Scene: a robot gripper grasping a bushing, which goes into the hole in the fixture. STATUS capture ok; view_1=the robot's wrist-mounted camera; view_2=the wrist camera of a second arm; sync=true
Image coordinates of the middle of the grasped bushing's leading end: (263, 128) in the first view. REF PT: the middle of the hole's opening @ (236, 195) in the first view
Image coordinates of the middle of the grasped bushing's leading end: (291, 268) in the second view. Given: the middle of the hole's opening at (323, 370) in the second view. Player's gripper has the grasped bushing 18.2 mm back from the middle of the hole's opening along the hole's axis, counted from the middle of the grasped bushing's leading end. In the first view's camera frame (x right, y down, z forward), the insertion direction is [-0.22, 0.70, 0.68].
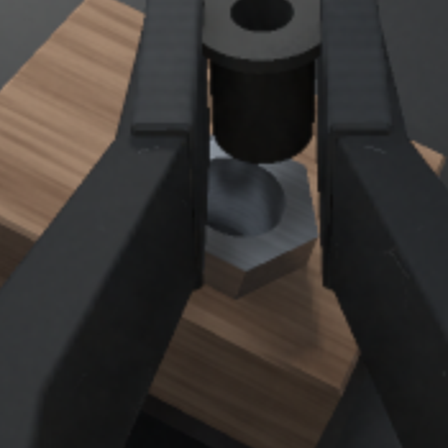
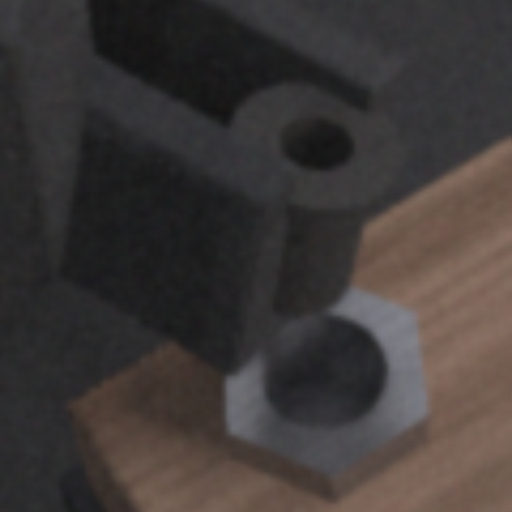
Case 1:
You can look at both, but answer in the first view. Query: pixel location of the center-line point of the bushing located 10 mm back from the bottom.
(262, 69)
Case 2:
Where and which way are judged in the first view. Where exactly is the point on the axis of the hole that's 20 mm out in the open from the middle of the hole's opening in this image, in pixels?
(269, 98)
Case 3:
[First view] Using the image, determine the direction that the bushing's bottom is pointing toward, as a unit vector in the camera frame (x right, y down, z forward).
[0.01, 0.76, 0.65]
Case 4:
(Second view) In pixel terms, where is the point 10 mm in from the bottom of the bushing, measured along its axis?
(304, 203)
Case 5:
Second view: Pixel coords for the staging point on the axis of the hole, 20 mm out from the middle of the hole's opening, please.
(318, 277)
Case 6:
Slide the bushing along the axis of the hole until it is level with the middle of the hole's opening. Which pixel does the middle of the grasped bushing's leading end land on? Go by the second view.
(298, 352)
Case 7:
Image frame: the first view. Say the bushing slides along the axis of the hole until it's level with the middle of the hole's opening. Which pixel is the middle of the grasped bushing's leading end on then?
(233, 215)
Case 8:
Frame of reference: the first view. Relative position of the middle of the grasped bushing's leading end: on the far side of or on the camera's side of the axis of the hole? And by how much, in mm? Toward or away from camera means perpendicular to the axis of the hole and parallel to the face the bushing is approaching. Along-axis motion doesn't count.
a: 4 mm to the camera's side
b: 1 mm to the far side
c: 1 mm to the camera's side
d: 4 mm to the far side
a
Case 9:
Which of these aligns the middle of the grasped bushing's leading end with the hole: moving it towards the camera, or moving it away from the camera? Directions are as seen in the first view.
away
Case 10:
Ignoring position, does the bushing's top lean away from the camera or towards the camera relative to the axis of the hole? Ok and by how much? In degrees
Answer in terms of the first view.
0°
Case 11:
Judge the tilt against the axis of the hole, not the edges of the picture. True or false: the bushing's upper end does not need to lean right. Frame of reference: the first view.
false
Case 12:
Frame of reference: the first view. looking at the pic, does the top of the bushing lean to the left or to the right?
left
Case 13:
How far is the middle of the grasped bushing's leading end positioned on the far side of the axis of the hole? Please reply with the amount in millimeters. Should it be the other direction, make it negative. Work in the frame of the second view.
2
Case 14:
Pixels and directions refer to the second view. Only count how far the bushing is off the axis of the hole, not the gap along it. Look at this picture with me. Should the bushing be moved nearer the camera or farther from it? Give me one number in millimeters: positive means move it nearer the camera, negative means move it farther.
+2 mm
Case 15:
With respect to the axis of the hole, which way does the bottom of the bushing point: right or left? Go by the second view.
left
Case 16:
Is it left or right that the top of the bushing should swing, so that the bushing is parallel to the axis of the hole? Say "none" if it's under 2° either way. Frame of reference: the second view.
left
